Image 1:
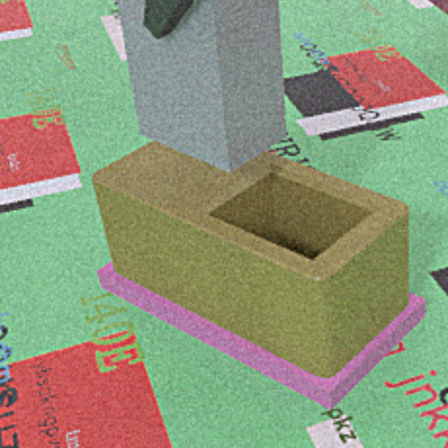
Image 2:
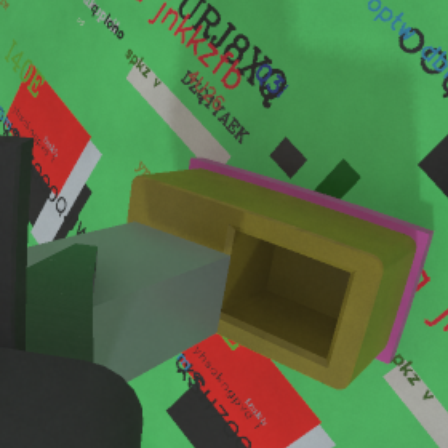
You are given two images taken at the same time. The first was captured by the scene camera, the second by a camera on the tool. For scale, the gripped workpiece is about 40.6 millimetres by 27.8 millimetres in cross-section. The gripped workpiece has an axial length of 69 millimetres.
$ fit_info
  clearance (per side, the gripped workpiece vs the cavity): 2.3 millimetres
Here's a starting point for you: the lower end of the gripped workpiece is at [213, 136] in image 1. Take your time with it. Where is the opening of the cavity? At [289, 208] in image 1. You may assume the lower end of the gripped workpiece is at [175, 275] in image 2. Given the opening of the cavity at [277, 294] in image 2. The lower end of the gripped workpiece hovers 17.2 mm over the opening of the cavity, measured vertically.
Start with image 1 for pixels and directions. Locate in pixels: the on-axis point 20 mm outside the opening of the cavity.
[285, 156]
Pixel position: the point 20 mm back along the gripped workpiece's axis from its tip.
[207, 82]
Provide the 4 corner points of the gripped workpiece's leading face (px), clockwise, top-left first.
[140, 135], [199, 104], [286, 138], [230, 173]
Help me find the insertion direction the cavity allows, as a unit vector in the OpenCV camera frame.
[0.00, 0.81, 0.58]
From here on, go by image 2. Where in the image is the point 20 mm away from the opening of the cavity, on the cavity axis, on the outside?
[247, 310]
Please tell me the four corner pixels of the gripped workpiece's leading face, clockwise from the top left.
[135, 221], [231, 255], [217, 332], [127, 292]
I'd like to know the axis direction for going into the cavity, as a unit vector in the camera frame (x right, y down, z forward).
[0.55, -0.25, 0.80]
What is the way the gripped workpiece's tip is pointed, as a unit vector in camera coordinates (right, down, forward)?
[0.52, -0.26, 0.81]
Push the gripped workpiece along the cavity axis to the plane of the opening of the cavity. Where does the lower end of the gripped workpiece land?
[204, 265]
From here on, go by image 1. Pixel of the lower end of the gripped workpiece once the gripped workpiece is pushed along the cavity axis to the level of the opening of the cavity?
[219, 180]
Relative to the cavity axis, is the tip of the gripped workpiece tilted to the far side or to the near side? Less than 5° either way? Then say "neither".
neither
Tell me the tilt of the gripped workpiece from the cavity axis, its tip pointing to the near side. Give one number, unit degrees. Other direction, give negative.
-1
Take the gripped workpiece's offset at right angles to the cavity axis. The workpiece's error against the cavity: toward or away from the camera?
Away
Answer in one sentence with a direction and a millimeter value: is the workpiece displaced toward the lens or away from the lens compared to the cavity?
It is displaced 22.5 mm away from the lens.
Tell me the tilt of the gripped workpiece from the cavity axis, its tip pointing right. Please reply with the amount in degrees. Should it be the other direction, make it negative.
-1
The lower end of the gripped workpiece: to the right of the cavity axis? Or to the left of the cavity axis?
left
